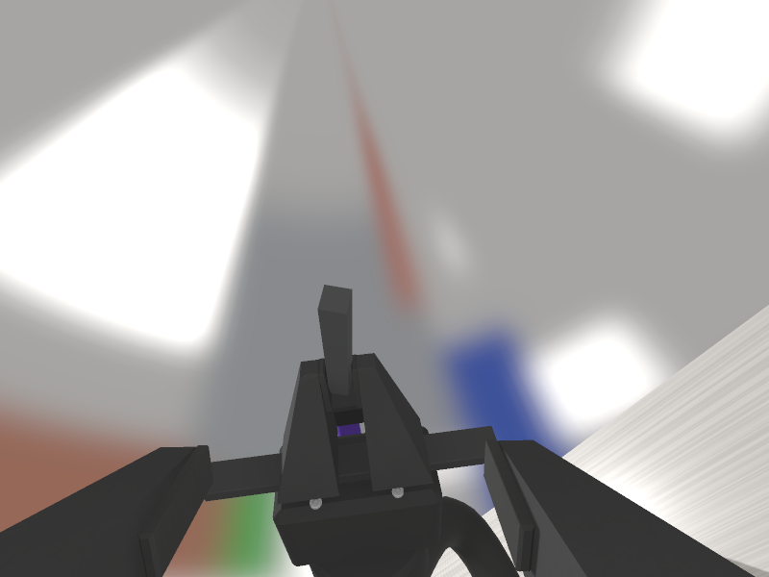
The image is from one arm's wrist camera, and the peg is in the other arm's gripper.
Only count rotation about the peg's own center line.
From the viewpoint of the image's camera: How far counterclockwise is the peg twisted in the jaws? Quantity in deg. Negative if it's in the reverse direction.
-16
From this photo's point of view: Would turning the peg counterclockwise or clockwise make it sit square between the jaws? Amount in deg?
counterclockwise, 16 degrees
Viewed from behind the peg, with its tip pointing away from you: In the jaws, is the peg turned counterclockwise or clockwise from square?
counterclockwise
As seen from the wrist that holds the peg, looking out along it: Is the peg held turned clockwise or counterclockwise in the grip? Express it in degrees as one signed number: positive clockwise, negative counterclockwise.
-16
